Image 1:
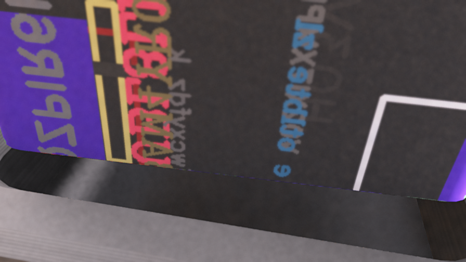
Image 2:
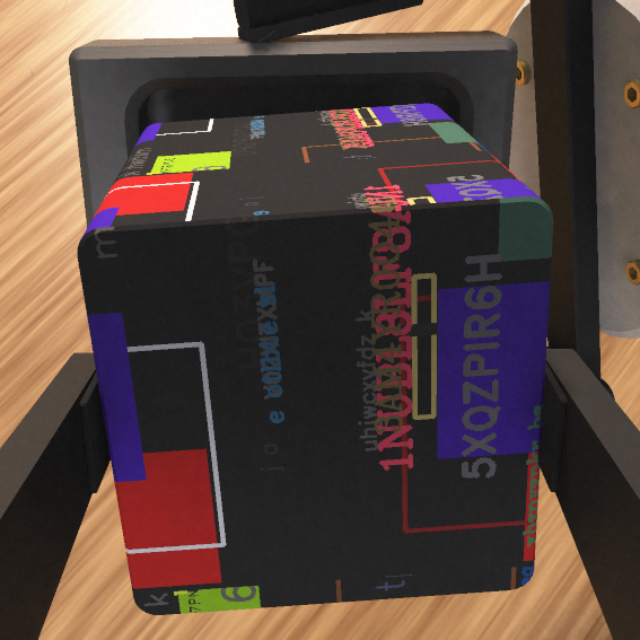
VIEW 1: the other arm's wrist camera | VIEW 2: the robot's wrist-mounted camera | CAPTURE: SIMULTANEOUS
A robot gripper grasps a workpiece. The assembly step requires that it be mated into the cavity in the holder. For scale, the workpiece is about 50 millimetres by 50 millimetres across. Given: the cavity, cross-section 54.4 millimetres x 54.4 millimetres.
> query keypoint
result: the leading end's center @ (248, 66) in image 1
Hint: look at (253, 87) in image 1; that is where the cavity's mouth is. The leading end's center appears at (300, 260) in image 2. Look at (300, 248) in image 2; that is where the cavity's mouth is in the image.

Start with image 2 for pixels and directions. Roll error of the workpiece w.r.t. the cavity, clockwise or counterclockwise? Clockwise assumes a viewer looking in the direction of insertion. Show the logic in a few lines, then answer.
Across its leading end, its midline runs from (157, 270) to (443, 249)
Matched to the cavity, that would run from (157, 264) to (443, 255)
So it's rolled about 3° counterclockwise
Final answer: Counterclockwise
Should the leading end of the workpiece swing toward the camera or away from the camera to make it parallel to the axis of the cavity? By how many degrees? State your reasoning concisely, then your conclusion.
If it were straight, the workpiece would be seen about 17° from end-on
It's seen about 17° from end-on
Its tail end leans 17 - 17 = 0°
Final answer: 0 degrees
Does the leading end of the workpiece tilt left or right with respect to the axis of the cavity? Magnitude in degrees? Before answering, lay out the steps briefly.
Leading end at (300, 260)
50 mm back along its center line: (318, 377)
If it were straight, that would be at (302, 375)
The difference has a component of 15.3 px right
At about 7.87 px/mm, that's 15.3 / 7.87 = 1.9 mm
Its tail end leans asin(1.9 / 50) = 2° that way, so its leading end points left
Final answer: Left, 2 degrees
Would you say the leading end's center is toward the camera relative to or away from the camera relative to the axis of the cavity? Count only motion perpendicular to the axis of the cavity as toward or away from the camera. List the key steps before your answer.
Image 2: leading end at (300, 260), cavity at (300, 248)
Image 1: leading end at (248, 66), cavity at (253, 87)
Let g be the gap along the axis, d the offset away from image 2's camera, and s the offset to the right in image 2
s ≈ 0.0 mm
In image 2 it looks 2.1 mm out along the axis: 0.28 g + 0.96 d = 2.1
In image 1 it looks 2.9 mm out along the axis: 0.89 g + 0.03 d - 0.46 s = 2.9
Solving: g = 3.2 mm, d = 1.2 mm
Final answer: Away
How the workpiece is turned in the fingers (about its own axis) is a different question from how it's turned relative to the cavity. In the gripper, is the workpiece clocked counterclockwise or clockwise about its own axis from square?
Counterclockwise
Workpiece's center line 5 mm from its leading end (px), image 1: (250, 35)
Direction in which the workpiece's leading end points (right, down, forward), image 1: [-0.06, 0.81, 0.58]
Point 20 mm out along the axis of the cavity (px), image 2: (301, 283)
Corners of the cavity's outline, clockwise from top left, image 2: (133, 91), (463, 84), (447, 386), (158, 390)
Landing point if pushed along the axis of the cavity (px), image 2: (300, 254)
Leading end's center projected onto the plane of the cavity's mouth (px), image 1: (246, 86)
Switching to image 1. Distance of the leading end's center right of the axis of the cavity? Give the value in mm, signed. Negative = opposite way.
-1.2
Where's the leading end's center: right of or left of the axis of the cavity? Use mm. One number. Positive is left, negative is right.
+1.2
